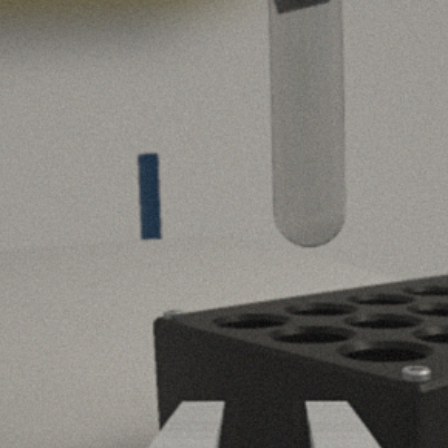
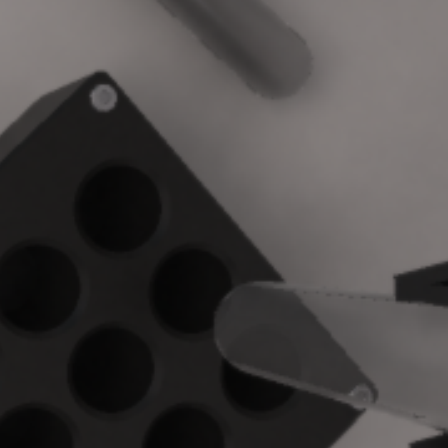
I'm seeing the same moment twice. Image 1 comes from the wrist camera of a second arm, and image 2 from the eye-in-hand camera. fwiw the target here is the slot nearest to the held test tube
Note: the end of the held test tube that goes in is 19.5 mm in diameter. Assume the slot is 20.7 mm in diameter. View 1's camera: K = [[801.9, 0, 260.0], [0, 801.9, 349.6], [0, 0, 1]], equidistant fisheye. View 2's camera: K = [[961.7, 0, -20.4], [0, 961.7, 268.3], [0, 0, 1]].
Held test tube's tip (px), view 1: (310, 246)
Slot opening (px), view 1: (312, 334)
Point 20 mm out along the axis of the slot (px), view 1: (310, 260)
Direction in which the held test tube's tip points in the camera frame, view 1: [0.02, 0.97, 0.25]
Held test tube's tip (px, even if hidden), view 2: (240, 323)
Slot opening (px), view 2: (195, 292)
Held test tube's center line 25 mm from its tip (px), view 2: (299, 335)
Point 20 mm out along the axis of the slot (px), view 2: (233, 300)
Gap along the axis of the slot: 23.1 mm
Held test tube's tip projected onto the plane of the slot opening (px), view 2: (196, 312)
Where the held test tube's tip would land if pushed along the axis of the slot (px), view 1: (311, 330)

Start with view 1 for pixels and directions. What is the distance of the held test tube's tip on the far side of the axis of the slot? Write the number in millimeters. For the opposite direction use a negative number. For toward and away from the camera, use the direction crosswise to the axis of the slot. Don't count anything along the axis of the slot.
4.9

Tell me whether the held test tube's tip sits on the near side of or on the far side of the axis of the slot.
Far side

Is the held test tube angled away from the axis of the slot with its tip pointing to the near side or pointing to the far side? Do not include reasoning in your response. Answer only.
Far side
